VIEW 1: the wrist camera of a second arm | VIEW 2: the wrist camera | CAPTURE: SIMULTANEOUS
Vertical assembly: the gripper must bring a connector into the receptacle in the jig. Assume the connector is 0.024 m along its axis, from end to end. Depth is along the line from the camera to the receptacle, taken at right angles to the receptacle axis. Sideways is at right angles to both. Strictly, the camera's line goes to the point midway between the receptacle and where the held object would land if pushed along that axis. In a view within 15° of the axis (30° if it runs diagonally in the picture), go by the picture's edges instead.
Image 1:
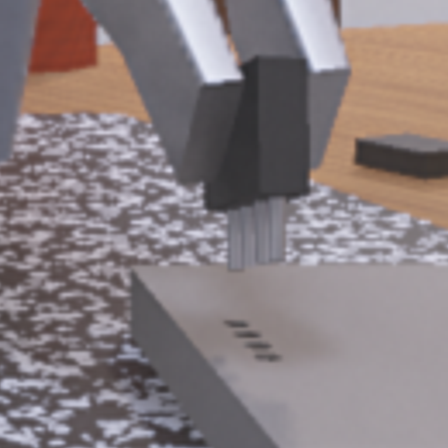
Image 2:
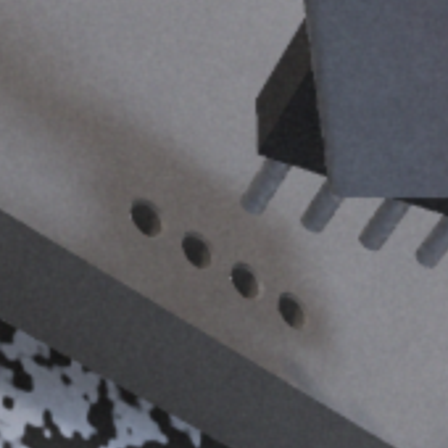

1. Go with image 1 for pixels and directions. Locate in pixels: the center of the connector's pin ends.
(256, 265)
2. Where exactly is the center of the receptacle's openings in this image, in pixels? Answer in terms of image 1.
(251, 339)
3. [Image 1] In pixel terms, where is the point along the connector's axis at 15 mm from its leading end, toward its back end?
(254, 142)
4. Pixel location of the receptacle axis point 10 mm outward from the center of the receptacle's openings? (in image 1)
(253, 259)
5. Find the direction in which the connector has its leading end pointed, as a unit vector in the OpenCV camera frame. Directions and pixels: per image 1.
[-0.04, 0.97, -0.23]
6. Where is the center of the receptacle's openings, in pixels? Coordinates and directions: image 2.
(223, 266)
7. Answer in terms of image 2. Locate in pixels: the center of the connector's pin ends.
(341, 232)
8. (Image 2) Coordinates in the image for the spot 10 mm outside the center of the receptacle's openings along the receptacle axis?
(307, 205)
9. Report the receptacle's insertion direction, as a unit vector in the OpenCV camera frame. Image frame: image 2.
[-0.73, 0.50, 0.47]
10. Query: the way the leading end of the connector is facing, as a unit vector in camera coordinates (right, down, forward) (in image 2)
[-0.50, 0.66, 0.57]
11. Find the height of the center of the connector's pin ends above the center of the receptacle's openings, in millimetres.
10
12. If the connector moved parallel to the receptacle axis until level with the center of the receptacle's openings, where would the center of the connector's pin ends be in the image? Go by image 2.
(256, 292)
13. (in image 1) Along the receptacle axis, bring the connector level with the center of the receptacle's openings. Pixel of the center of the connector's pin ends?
(254, 347)
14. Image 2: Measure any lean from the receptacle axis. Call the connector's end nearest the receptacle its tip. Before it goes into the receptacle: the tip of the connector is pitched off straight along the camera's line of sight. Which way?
Away from the lens
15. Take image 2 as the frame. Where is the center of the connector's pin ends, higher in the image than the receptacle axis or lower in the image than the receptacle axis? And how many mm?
3 mm lower
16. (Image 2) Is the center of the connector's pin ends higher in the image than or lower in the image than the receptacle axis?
Lower
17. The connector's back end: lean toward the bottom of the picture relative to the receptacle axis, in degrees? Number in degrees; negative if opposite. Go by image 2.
-16
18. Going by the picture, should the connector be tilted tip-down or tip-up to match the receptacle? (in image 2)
tip-up
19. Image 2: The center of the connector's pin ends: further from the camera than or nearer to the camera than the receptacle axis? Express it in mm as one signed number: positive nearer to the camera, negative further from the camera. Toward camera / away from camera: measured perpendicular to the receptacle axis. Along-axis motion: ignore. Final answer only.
-1
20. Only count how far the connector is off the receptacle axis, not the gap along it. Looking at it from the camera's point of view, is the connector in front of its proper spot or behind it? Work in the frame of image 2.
behind
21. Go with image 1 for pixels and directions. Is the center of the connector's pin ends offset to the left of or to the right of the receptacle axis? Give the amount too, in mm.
0 mm
